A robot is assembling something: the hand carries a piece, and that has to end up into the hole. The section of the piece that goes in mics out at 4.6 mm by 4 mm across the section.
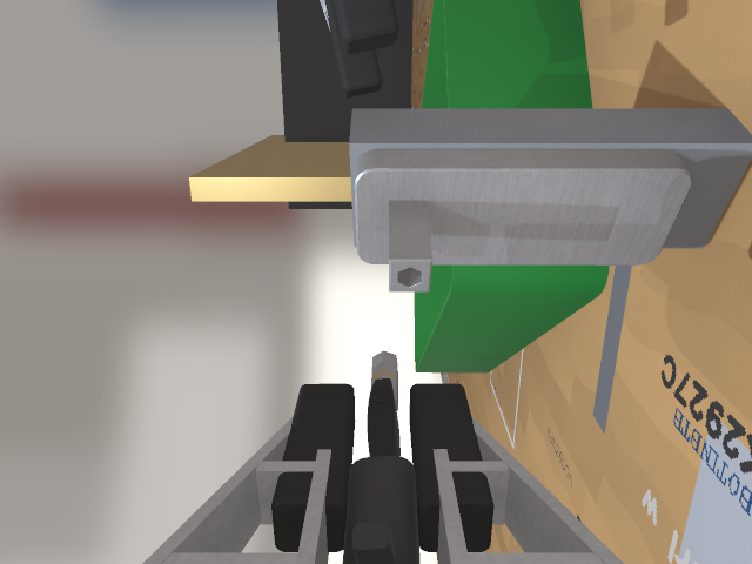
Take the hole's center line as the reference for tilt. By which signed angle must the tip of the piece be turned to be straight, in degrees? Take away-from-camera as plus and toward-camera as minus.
-12°
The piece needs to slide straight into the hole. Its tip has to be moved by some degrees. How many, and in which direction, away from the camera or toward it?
12 degrees, toward the camera.
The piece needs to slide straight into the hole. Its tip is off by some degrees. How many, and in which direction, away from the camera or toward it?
12 degrees, away from the camera.
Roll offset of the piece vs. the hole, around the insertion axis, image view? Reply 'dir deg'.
ccw 7
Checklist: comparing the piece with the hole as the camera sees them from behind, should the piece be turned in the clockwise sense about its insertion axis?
Yes
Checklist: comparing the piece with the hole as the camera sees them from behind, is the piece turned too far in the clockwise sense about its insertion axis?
No
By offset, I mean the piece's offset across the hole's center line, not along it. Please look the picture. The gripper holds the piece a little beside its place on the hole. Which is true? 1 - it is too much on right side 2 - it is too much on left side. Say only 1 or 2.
2
